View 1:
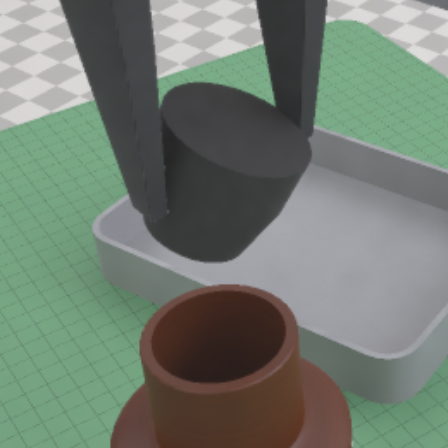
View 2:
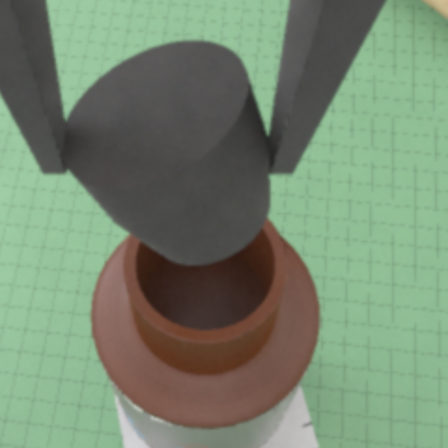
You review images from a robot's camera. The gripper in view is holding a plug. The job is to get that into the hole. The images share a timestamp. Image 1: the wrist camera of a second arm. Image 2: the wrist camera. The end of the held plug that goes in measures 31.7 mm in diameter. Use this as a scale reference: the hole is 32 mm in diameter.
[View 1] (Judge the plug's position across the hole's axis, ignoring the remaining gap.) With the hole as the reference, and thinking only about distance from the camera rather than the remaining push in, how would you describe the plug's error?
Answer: Further from the camera than the target
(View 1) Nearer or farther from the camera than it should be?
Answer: farther
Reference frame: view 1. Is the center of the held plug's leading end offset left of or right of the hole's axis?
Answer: left
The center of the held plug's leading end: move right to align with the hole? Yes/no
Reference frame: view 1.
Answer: yes
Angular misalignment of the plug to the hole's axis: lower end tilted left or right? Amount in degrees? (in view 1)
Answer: 25° left
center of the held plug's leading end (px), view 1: (195, 226)
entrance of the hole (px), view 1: (219, 334)
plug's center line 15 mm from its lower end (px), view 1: (218, 174)
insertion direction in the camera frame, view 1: [0.01, 0.82, 0.57]
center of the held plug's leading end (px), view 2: (209, 212)
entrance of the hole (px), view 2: (205, 262)
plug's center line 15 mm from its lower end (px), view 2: (179, 160)
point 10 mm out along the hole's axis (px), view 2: (205, 245)
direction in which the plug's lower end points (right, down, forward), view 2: [0.39, 0.60, 0.70]
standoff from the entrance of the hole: 31 mm
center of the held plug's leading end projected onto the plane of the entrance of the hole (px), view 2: (208, 273)
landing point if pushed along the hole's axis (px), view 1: (209, 330)
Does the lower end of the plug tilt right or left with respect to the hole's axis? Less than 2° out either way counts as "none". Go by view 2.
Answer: right
